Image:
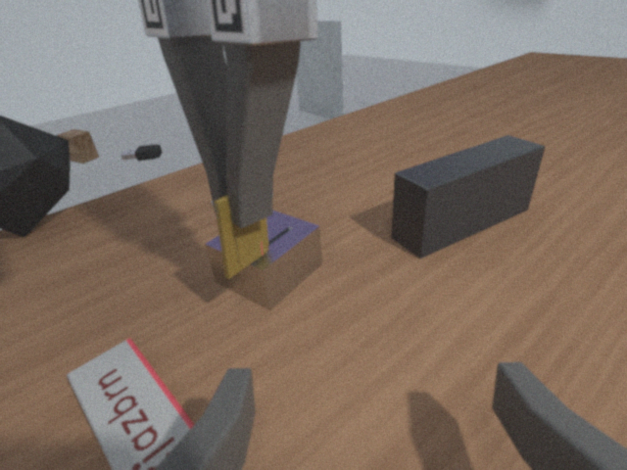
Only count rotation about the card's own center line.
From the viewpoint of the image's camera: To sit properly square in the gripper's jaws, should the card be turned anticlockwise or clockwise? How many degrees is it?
clockwise, 13 degrees
